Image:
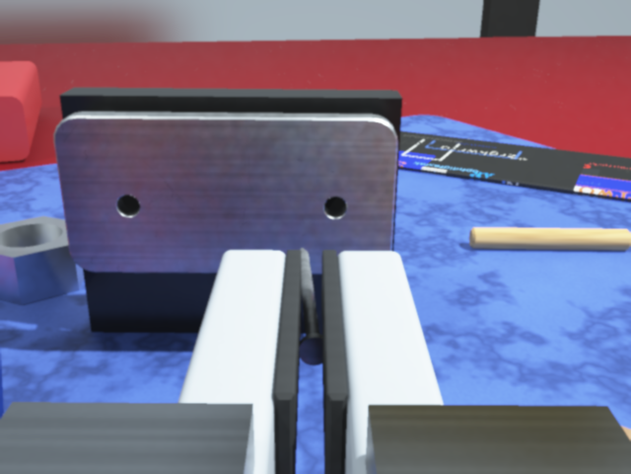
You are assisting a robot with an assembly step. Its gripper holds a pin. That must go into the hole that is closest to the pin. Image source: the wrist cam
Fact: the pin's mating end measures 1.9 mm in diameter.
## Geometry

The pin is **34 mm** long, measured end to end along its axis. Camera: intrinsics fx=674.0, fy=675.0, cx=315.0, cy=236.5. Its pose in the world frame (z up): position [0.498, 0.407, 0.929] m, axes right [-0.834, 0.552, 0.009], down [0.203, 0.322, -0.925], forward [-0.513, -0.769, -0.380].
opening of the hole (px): x=335, y=207
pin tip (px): x=302, y=248
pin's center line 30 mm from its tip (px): x=313, y=336
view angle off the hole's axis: 19.9 degrees
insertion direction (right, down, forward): [0.00, -0.38, 0.92]
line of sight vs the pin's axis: 23.5 degrees
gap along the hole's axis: 20.4 mm
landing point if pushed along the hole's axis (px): x=303, y=208
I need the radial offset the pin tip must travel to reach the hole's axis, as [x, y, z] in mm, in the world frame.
[-5.4, 3.6, 0.3]
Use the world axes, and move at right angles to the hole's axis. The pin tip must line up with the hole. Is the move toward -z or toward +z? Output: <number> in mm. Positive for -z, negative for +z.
-0.3
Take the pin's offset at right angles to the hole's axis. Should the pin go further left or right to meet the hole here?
right
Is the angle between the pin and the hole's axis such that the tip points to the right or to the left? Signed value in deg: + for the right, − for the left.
-3.7
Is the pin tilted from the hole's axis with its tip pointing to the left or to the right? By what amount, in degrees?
left, 3.7 degrees
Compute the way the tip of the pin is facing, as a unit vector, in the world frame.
[-0.49, -0.87, 0.00]
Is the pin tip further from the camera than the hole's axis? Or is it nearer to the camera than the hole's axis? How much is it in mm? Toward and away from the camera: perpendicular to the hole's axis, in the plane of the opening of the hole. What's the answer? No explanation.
further, 0.1 mm
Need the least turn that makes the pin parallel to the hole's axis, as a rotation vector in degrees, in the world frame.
[0, 0, -4]
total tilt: 3.7 degrees
